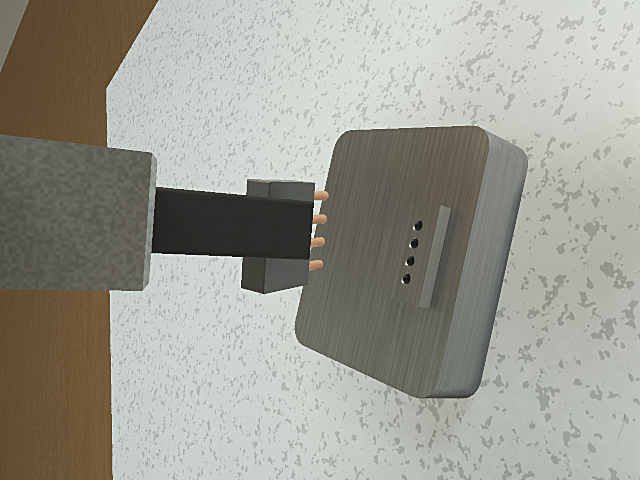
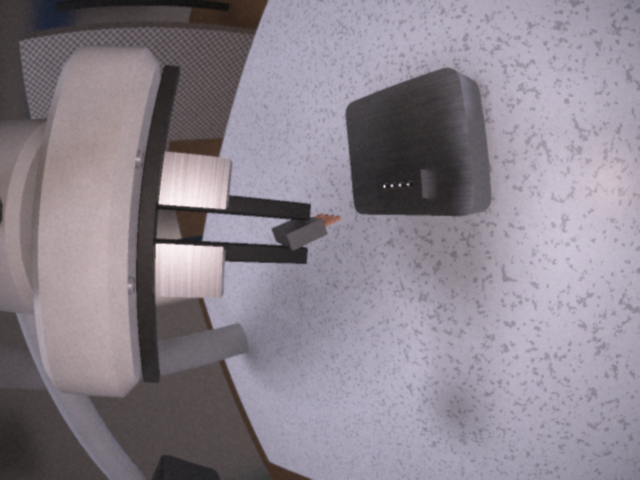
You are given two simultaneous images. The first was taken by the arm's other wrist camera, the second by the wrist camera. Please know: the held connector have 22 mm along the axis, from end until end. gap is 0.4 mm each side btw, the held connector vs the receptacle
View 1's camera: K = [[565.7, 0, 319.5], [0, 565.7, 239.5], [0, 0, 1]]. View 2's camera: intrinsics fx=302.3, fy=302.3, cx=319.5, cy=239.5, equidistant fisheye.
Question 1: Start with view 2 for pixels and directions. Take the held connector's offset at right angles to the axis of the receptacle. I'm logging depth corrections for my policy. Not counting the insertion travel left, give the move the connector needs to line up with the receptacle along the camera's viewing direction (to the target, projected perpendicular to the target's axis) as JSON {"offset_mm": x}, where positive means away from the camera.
{"offset_mm": -0.7}
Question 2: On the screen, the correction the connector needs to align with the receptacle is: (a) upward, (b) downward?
(a) upward
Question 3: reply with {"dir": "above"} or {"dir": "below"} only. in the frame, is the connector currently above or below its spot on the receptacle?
{"dir": "below"}
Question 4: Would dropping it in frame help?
No
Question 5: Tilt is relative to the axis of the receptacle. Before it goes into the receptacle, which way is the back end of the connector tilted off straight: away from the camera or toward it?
The back end is tilted 13° away from the camera.
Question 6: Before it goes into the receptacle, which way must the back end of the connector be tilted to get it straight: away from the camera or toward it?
The back end must be tilted 13° toward the camera.
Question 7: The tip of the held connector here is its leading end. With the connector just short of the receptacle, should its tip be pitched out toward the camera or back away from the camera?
Back away from the camera
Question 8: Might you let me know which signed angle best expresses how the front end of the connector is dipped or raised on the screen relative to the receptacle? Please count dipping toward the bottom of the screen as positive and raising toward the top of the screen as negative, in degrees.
-16°
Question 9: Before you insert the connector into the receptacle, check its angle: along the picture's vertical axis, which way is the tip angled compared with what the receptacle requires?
Up
